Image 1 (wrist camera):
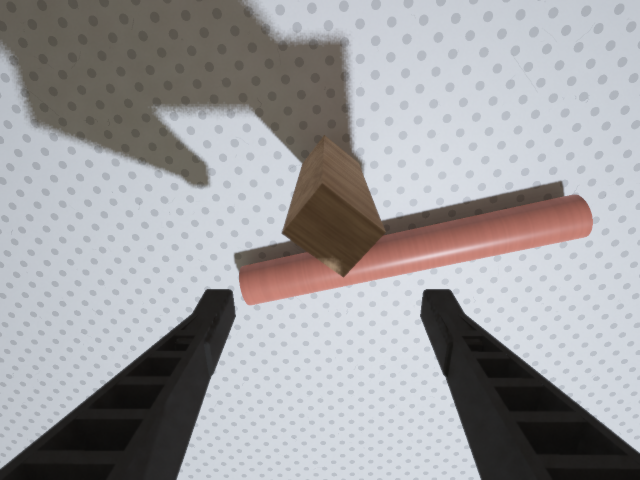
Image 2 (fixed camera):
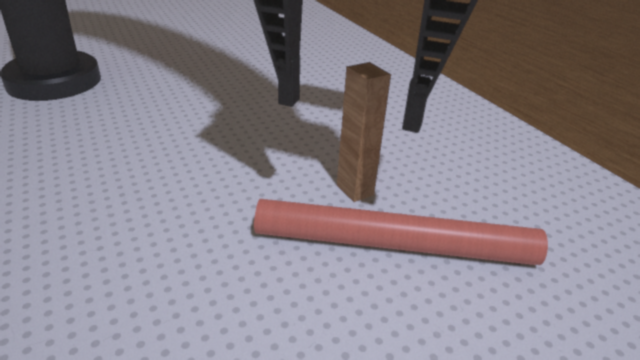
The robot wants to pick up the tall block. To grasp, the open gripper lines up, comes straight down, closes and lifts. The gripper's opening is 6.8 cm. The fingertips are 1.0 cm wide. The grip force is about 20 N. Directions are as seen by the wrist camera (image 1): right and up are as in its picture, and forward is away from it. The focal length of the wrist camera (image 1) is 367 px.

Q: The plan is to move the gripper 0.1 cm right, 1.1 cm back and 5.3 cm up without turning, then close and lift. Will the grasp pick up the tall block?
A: No

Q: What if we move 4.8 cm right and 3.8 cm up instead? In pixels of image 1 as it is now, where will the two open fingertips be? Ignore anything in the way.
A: (366, 199) and (553, 198)

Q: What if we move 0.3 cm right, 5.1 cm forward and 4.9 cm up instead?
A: (263, 190) and (398, 189)
